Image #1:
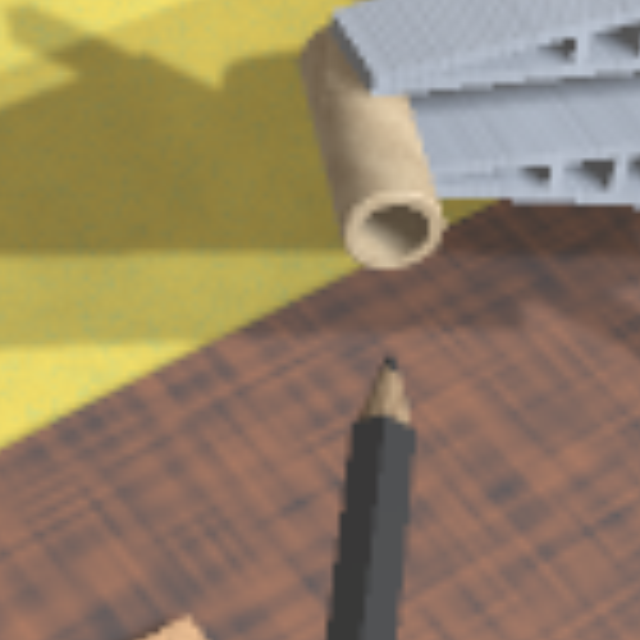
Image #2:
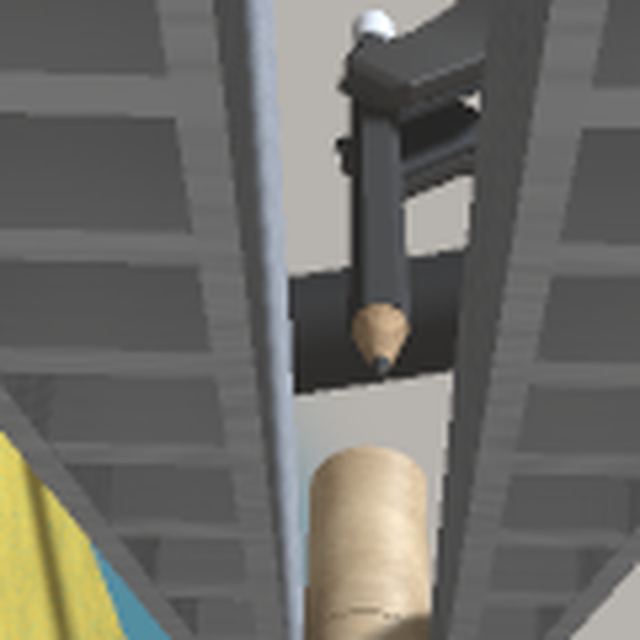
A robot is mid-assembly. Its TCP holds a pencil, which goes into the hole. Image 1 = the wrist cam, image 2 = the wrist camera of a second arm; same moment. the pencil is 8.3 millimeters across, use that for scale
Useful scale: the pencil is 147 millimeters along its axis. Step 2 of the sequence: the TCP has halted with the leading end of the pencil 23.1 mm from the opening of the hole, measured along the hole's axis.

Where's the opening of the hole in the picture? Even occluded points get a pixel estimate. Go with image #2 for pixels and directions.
(368, 486)
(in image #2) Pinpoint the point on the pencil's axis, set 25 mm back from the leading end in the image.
(378, 289)
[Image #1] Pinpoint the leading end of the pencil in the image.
(390, 357)
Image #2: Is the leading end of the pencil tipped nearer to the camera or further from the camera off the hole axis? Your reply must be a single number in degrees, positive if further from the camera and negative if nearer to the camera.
-14.0
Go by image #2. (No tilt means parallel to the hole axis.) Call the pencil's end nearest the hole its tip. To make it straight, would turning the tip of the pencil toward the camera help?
No
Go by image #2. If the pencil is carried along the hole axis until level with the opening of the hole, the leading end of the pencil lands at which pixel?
(379, 515)
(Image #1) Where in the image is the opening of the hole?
(393, 232)
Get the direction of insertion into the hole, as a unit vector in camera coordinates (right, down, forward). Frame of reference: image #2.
[-0.01, 0.80, -0.59]
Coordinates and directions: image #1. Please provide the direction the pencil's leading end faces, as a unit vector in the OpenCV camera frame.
[0.13, -0.80, 0.59]
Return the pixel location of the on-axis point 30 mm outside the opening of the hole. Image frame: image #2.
(371, 309)
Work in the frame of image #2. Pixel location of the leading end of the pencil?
(380, 376)
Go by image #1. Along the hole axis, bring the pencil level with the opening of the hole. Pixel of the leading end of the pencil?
(358, 225)
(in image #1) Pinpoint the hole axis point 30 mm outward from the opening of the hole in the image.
(439, 406)
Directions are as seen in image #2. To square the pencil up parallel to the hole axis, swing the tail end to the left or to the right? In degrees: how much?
0.9° right
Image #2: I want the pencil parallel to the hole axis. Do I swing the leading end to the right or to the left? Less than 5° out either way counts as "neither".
neither
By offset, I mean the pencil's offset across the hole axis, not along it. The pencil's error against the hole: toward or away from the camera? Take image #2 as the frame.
Away
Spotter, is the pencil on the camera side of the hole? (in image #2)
No
